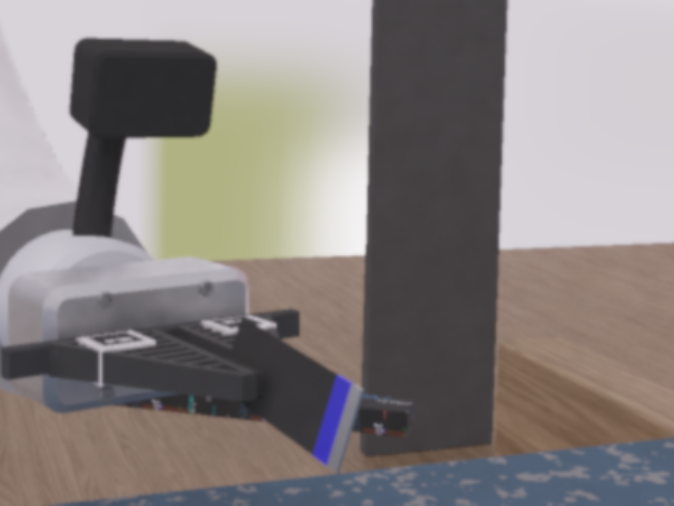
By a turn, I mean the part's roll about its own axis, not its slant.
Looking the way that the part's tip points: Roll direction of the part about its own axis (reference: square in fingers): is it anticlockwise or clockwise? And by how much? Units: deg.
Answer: Anticlockwise, 15°
